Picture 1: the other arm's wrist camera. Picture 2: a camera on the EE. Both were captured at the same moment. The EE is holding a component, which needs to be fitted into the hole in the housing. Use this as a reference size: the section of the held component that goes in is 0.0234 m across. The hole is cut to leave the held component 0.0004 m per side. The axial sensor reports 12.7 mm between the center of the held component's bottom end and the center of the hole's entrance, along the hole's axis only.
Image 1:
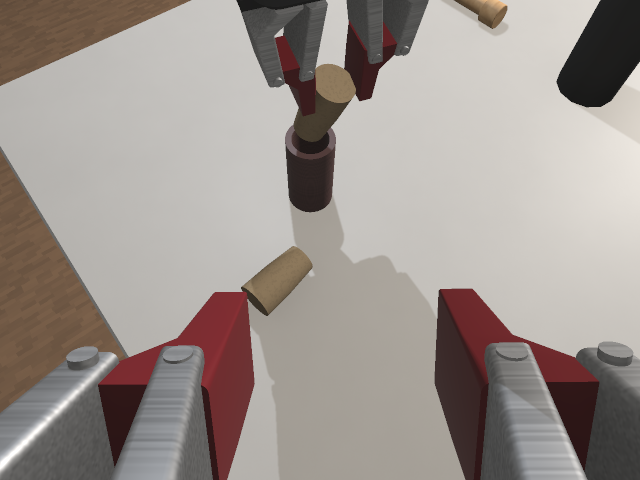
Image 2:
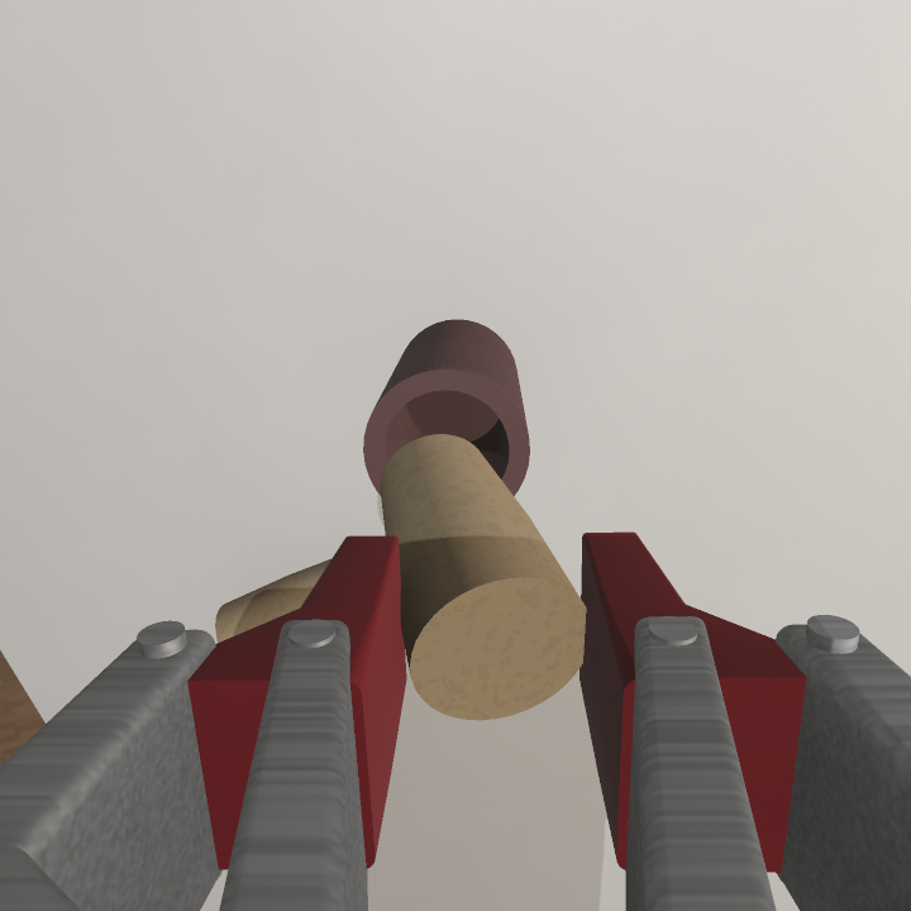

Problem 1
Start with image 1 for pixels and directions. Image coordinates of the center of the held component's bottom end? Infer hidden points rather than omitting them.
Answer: (309, 127)
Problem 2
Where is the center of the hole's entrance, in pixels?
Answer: (310, 138)
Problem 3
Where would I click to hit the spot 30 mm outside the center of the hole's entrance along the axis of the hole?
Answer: (310, 104)
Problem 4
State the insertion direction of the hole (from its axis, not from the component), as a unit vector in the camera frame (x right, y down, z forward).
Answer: [-0.02, 0.48, 0.88]
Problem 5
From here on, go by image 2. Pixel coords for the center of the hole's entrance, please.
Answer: (446, 451)
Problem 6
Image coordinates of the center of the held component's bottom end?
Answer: (434, 482)
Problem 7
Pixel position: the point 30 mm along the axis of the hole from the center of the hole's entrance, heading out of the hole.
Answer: (437, 512)
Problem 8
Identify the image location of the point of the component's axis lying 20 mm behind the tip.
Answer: (461, 550)
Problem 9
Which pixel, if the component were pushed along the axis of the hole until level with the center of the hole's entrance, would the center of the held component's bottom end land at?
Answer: (439, 459)
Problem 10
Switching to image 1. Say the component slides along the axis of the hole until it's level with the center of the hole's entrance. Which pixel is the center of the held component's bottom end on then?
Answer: (309, 141)
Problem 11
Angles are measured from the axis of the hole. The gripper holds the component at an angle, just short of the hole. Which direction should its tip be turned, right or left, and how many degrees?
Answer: Right, 18 degrees
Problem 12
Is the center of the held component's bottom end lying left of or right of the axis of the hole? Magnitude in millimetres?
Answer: 1 mm left
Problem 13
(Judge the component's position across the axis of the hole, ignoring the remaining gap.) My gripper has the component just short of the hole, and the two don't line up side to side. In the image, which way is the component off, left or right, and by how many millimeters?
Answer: Left, 1 mm
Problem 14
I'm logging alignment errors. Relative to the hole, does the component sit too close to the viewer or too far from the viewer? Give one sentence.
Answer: It sits too close to the viewer.
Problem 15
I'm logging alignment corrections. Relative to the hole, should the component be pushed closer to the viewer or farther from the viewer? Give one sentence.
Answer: It should be pushed farther from the viewer.
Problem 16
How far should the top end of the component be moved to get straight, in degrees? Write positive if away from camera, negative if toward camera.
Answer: +7°
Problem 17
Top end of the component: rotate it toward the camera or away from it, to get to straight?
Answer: Away
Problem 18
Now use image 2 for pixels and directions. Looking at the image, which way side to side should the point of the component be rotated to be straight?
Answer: Right
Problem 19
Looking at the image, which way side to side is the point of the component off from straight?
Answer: Left
